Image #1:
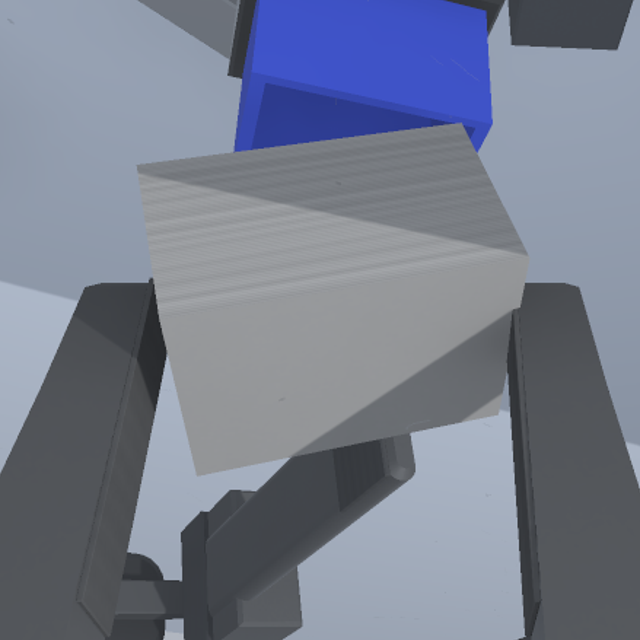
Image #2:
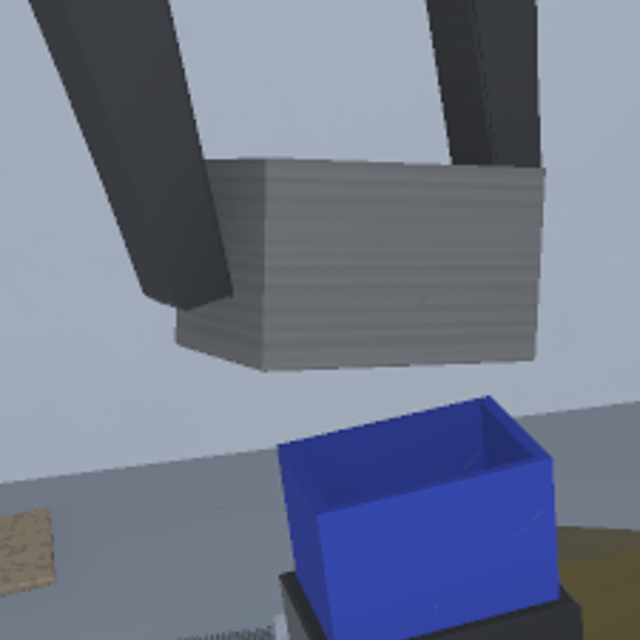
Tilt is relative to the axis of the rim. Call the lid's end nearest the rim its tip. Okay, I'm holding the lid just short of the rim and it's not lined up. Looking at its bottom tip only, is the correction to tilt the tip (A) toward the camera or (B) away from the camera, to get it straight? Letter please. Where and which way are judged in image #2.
B

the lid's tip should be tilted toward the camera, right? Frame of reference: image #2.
no

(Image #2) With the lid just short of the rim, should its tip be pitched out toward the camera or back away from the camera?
Back away from the camera

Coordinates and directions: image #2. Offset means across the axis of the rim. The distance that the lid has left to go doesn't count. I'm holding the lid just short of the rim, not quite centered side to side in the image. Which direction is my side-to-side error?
Leftward.

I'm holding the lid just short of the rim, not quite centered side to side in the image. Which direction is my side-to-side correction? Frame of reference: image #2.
Rightward.

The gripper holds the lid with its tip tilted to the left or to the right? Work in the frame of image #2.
The tip is tilted to the left.

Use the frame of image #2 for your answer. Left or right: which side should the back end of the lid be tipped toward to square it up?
Left

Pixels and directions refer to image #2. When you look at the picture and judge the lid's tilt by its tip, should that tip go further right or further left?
The tip should go further right.
